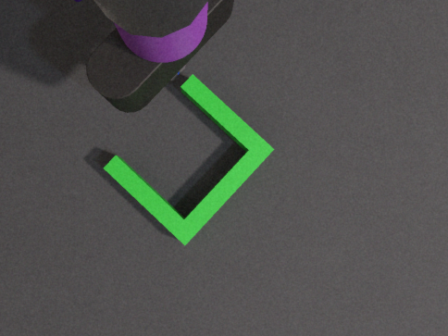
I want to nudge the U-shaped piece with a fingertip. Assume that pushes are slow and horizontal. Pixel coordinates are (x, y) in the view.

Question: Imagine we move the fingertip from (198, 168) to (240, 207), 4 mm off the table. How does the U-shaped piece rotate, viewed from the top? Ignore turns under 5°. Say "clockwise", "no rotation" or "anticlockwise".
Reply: no rotation
